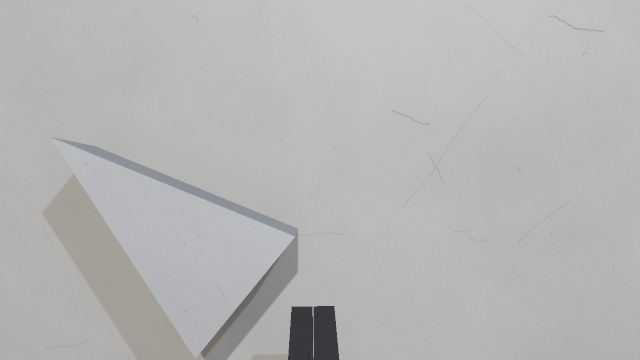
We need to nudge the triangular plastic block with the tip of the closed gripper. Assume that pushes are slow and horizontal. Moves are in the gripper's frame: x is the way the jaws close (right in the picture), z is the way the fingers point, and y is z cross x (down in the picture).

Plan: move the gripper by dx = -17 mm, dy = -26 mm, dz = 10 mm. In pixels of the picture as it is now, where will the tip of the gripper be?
[250, 242]

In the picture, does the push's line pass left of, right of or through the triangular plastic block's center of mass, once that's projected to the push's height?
Right of it

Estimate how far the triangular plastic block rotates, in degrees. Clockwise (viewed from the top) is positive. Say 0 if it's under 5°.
-30

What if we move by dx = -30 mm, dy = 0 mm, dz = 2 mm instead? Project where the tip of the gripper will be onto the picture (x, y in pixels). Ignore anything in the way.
[207, 339]
